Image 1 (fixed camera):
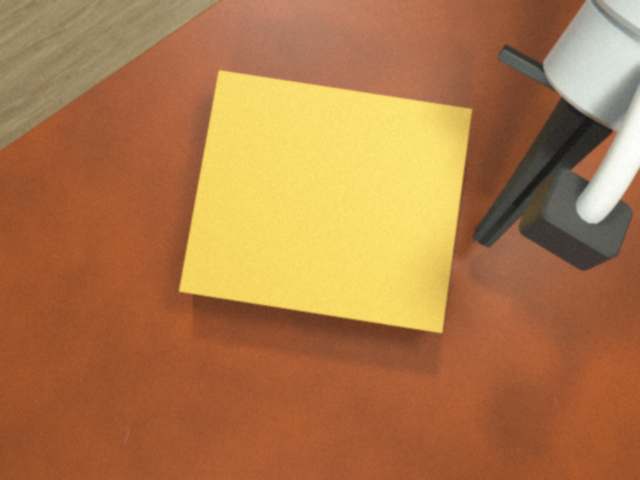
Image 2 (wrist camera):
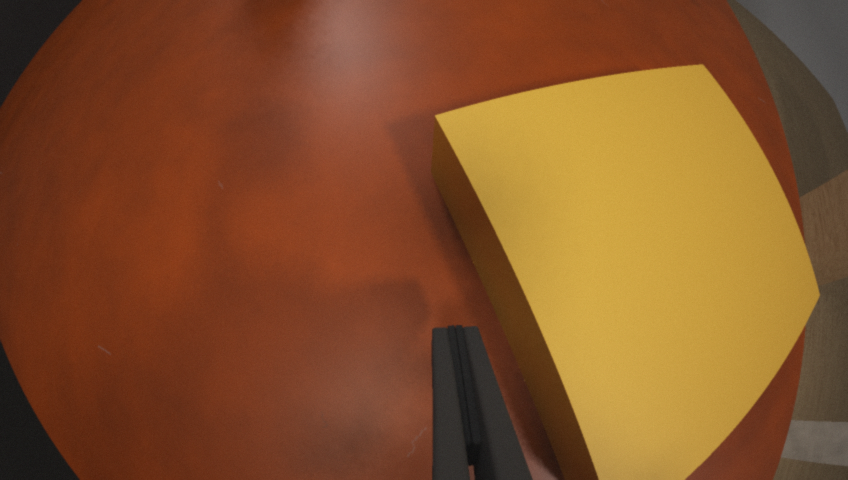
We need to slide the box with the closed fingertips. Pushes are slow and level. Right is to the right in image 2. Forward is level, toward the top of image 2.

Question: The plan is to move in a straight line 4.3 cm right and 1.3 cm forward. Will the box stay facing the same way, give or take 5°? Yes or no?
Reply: Yes

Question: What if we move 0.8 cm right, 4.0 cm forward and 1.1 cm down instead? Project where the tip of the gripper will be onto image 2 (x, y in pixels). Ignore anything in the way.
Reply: (470, 222)

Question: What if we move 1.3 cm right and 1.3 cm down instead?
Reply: (488, 338)
